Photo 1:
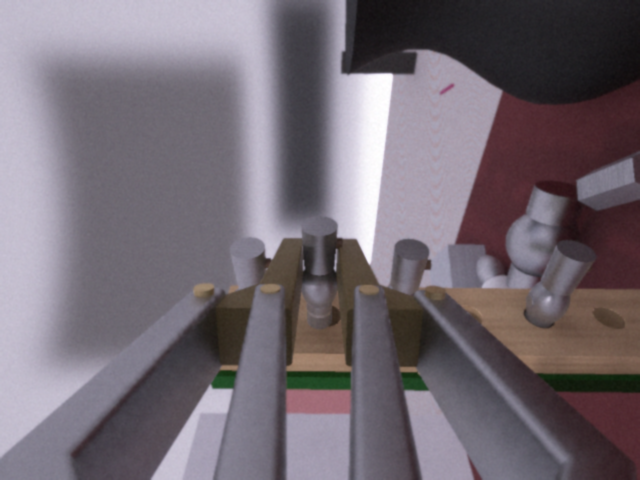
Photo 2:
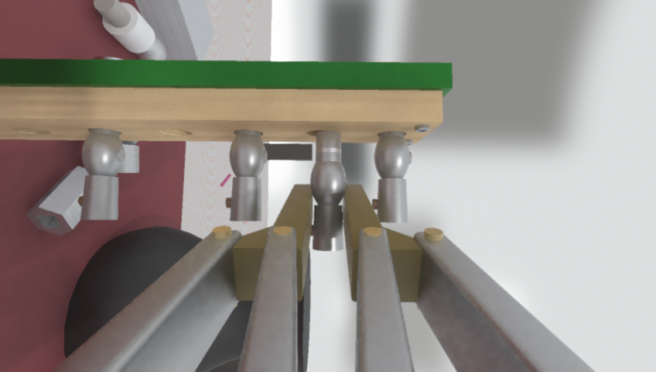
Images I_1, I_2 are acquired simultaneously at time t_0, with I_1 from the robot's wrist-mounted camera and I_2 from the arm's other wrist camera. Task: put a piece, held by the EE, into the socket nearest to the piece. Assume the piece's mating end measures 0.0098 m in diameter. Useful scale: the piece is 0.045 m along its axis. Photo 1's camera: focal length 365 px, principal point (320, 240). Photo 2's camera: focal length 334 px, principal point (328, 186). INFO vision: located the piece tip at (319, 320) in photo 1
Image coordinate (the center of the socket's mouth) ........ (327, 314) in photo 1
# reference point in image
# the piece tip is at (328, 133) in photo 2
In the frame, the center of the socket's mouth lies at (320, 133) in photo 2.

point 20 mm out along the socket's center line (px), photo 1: (328, 279)
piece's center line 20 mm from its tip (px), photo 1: (319, 282)
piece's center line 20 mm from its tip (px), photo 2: (328, 184)
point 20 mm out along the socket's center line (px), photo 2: (319, 183)
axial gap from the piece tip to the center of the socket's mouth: 0.4 mm
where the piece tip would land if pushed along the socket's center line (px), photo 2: (328, 132)
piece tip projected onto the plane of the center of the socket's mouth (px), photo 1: (319, 321)

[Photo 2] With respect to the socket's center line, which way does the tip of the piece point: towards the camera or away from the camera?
towards

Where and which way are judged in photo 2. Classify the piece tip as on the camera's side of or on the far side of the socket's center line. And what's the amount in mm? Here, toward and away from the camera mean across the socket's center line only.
3.3 mm to the camera's side

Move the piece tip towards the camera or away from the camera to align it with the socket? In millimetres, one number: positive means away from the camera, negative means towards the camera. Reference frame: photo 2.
3.3

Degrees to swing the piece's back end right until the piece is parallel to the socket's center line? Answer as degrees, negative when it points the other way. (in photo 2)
0

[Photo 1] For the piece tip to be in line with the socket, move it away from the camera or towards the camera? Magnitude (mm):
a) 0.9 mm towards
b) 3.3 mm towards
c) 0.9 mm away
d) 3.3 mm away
d

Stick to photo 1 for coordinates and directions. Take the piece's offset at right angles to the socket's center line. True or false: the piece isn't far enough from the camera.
True
